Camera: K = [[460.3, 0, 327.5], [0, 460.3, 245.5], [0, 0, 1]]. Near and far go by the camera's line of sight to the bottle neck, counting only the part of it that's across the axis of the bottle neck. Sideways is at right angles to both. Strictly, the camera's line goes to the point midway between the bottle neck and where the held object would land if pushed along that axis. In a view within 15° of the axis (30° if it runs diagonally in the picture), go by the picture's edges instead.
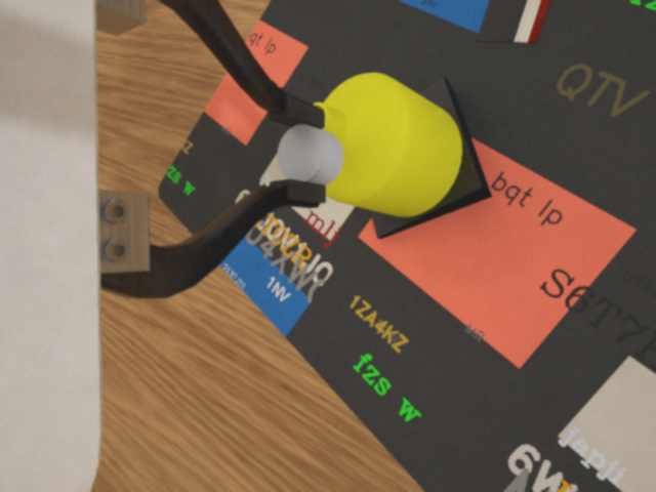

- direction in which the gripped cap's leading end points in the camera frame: [0.57, -0.01, 0.82]
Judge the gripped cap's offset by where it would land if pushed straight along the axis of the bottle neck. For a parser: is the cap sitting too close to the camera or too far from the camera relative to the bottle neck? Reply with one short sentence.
It is too close to the camera.
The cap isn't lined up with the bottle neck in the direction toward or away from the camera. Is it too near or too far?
Too near
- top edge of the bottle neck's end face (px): (320,102)
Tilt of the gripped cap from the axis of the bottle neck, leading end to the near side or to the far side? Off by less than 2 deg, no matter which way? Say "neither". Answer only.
far side
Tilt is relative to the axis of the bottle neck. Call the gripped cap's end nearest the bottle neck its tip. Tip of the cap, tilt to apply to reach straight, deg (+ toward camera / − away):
10°
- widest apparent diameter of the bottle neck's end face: 39 px
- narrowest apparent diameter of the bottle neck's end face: 25 px
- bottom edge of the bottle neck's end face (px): (307,139)
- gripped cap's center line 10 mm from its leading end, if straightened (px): (300,152)
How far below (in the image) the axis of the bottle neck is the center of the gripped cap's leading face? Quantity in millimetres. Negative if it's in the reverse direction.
12
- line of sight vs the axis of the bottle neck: 49 deg
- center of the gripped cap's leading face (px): (321,159)
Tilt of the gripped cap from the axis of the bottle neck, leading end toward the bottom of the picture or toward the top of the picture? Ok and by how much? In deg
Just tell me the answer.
2 deg up
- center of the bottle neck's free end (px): (313,121)
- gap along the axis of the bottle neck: 5 mm
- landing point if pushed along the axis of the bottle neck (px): (329,162)
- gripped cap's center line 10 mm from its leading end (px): (303,155)
